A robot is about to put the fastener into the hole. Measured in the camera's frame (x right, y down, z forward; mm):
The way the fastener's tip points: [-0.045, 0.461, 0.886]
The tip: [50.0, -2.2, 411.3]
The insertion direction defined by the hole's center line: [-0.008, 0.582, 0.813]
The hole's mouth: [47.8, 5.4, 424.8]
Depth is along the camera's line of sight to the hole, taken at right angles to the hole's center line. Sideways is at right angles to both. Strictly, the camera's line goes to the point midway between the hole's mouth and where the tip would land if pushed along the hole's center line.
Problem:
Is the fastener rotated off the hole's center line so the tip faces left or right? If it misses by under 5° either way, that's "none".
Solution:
none
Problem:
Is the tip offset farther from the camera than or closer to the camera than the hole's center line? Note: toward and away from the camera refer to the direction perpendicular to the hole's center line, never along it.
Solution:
closer
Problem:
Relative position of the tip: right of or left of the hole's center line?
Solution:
right
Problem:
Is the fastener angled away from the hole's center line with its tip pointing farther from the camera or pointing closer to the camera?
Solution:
farther
